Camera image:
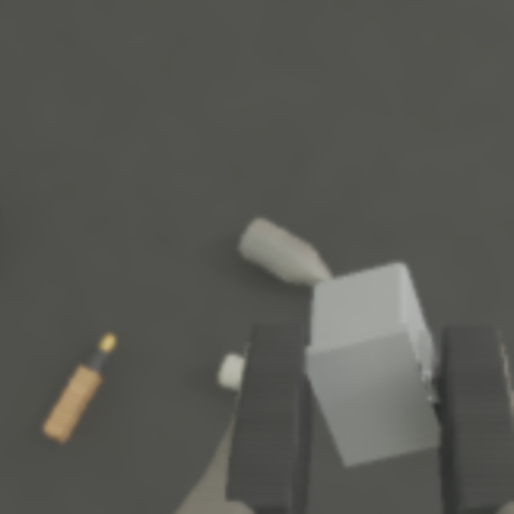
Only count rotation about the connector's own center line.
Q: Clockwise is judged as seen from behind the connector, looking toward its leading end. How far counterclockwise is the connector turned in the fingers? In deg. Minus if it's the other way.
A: 17
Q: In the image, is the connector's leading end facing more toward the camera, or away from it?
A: Away
